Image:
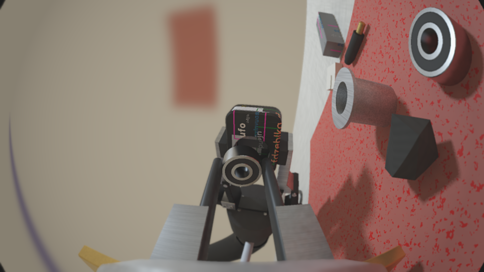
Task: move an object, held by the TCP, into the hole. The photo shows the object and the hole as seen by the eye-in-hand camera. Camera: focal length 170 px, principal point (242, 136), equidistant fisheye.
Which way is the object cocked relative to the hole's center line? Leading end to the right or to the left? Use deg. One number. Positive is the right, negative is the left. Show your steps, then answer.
Leading end at (241, 161)
10 mm back along its center line: (241, 169)
If it were straight, that would be at (238, 169)
The difference has a component of 3.0 px to the right
At about 1.45 px/mm, that's 3.0 / 1.45 = 2.1 mm
Its tail end leans asin(2.1 / 10) = 12° that way, so its leading end points to the left
Final answer: -12

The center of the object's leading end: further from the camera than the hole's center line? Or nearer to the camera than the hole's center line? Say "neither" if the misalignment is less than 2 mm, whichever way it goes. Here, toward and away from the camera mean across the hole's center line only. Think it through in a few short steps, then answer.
Leading end at (241, 161), hole at (251, 152)
Gap along the axis ≈ 8.2 mm
Pushed straight in, it lands at (244, 155)
Its miss has a component of 4.4 px further from the camera
Scale that way ≈ 1.05 px/mm
Offset = 4.4 / 1.05 = 4.2 mm
Final answer: Further
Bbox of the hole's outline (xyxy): [233, 136, 269, 167]
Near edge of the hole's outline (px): (256, 137)
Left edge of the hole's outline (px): (234, 146)
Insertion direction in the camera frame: [0.22, -0.46, 0.86]
